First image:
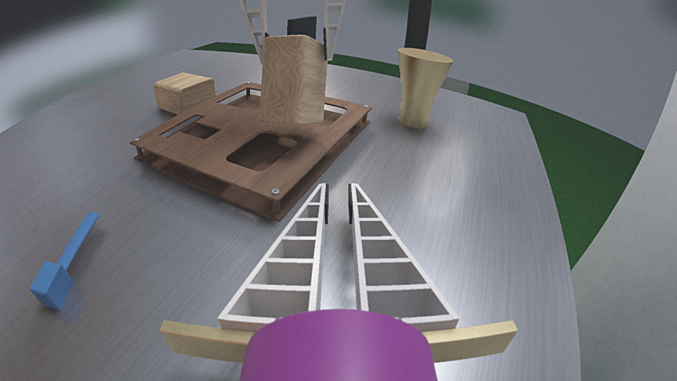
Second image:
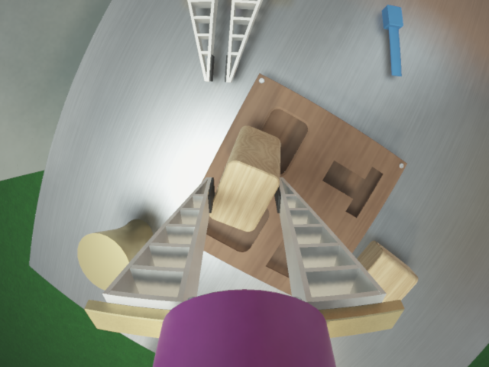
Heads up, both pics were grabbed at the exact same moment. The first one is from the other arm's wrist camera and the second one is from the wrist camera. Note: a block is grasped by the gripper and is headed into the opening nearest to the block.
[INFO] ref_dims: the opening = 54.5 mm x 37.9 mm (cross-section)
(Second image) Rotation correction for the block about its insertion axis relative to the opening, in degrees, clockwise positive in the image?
+5
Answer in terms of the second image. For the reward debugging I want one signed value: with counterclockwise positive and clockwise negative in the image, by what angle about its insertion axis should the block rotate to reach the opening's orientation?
-5°
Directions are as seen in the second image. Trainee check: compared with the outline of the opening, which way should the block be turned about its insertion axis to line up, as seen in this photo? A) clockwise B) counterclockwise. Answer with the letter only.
A
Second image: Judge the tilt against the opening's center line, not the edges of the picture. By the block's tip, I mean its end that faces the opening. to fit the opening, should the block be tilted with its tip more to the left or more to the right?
left
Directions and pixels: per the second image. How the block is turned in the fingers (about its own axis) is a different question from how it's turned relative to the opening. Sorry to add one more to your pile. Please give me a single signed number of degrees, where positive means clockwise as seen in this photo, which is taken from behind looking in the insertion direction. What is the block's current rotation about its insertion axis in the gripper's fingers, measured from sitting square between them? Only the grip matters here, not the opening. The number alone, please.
21
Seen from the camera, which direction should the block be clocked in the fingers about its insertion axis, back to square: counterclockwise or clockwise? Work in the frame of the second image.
counterclockwise
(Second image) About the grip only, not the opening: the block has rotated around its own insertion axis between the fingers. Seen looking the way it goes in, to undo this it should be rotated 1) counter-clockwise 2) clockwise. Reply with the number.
1
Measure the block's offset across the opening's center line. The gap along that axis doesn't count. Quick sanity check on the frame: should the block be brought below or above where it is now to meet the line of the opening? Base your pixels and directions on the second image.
Above
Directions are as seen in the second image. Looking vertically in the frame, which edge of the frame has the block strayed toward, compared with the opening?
The bottom edge
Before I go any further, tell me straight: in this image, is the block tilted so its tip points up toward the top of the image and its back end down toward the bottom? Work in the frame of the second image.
Yes
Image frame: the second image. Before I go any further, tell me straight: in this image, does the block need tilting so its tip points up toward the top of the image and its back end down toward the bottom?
No
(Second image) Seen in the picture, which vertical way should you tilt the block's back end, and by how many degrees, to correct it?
Up, 21°
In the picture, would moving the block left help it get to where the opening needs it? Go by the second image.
No
